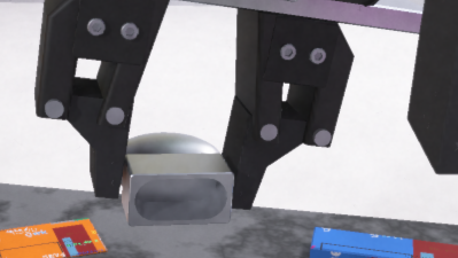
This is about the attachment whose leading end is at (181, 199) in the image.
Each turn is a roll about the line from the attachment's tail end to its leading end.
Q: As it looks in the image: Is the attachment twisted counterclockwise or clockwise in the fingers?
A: Counterclockwise
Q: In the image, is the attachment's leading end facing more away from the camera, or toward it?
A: Toward
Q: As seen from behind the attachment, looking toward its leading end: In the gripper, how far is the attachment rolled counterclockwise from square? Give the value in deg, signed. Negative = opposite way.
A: -7
